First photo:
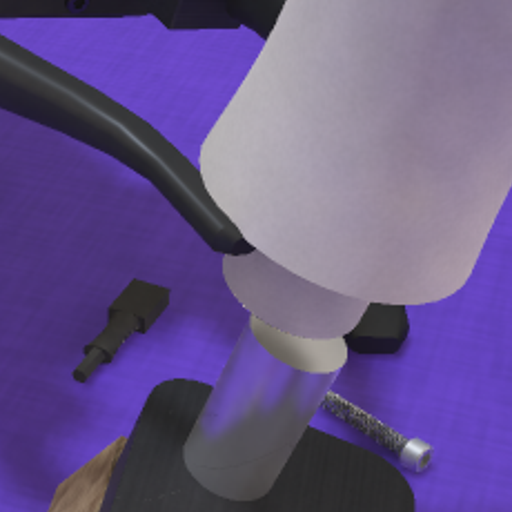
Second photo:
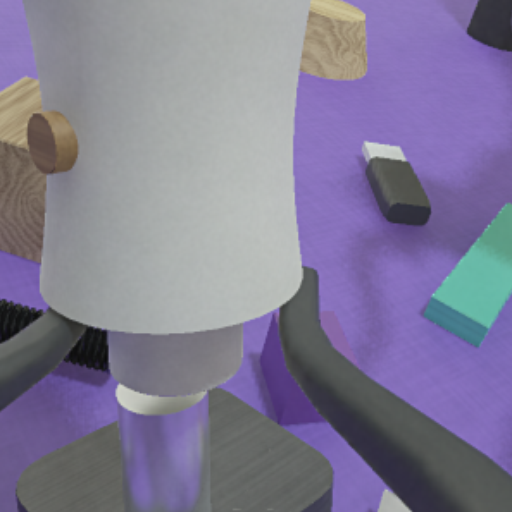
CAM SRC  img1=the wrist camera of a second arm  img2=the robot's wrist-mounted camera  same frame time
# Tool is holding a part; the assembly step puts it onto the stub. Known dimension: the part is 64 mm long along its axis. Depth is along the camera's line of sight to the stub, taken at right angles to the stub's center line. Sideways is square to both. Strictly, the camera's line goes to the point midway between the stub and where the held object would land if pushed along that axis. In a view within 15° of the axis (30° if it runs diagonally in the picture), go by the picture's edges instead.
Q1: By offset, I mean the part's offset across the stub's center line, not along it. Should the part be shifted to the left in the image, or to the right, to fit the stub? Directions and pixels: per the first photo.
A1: It should be shifted to the right.
